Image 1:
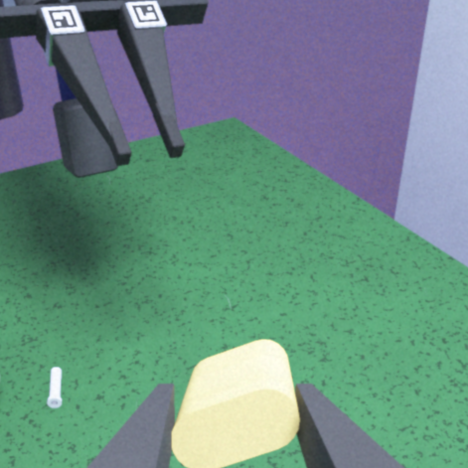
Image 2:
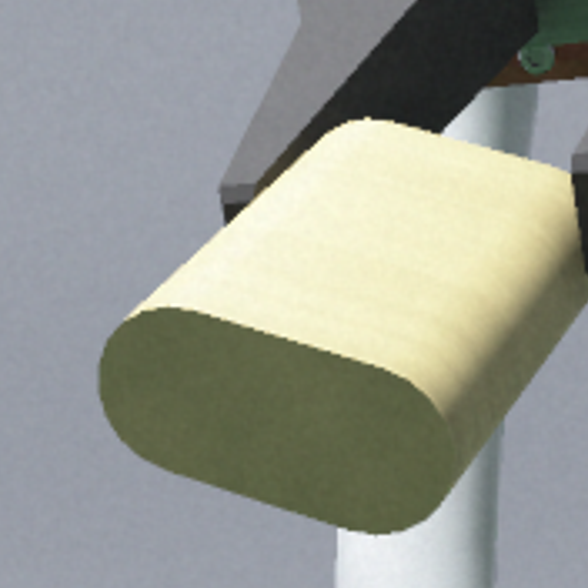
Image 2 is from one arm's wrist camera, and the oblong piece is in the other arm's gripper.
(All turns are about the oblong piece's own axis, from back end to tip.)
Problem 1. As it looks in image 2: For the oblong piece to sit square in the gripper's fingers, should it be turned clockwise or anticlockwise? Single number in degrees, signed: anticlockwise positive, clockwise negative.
21

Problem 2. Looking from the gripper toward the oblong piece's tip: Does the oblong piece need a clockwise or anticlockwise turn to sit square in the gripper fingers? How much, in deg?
21° clockwise
